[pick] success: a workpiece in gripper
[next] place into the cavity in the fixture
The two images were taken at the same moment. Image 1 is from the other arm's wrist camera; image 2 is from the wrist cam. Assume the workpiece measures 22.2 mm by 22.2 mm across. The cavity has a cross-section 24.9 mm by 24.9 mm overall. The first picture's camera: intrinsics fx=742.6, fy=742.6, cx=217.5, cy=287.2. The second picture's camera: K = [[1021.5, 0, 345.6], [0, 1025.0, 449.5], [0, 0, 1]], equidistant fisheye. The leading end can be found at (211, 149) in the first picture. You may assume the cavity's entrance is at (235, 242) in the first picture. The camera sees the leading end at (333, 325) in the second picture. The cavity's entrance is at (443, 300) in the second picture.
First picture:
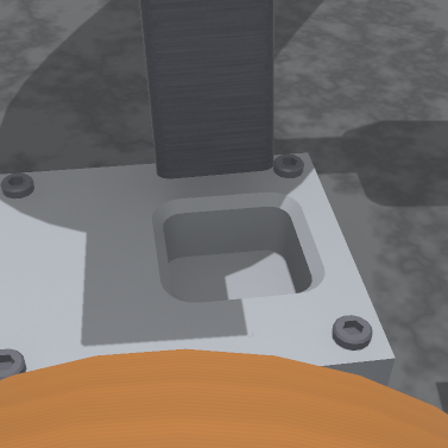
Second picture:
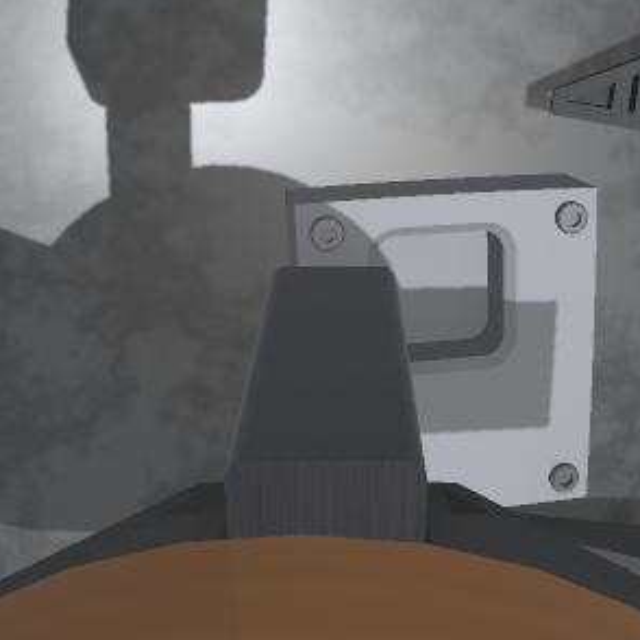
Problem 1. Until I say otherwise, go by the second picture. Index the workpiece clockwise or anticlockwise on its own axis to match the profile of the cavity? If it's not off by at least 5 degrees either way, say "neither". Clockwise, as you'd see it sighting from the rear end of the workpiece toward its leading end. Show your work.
Across its leading end, its midline runs from (272, 325) to (395, 325)
Matched to the cavity, that would run from (272, 328) to (395, 323)
So it's rolled about 3° clockwise
Answer: neither

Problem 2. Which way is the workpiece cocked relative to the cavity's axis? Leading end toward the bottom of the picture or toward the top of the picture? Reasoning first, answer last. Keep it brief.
Leading end at (333, 325)
50 mm back along its center line: (329, 447)
If it were straight, that would be at (385, 430)
The difference has a component of 15.6 px toward the bottom of the picture
At about 6.86 px/mm, that's 15.6 / 6.86 = 2.3 mm
Its rear end leans asin(2.3 / 50) = 3° that way, so its leading end points toward the top of the picture
Answer: up

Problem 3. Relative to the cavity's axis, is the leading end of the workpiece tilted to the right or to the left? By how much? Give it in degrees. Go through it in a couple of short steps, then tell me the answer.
Leading end at (333, 325)
50 mm back along its center line: (329, 447)
If it were straight, that would be at (385, 430)
The difference has a component of 55.1 px to the left
At about 7.33 px/mm, that's 55.1 / 7.33 = 7.5 mm
Its rear end leans asin(7.5 / 50) = 9° that way, so its leading end points to the right
Answer: 9 degrees right

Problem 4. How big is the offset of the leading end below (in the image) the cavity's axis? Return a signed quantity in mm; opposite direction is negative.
+2.4
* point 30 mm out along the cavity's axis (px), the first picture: (242, 93)
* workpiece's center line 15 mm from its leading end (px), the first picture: (207, 75)
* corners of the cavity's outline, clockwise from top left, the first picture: (160, 206), (287, 196), (318, 283), (174, 296)
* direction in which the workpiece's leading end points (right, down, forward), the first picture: [0.04, 0.81, 0.58]
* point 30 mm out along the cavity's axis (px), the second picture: (488, 348)
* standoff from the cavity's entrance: 5.8 mm
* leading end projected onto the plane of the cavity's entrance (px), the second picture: (329, 316)
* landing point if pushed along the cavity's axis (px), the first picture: (210, 174)

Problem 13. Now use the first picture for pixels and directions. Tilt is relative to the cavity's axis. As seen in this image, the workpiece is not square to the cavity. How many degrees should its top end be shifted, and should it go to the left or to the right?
4 degrees, to the right

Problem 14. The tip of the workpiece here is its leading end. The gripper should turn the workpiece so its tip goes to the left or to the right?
So the tip goes to the left.
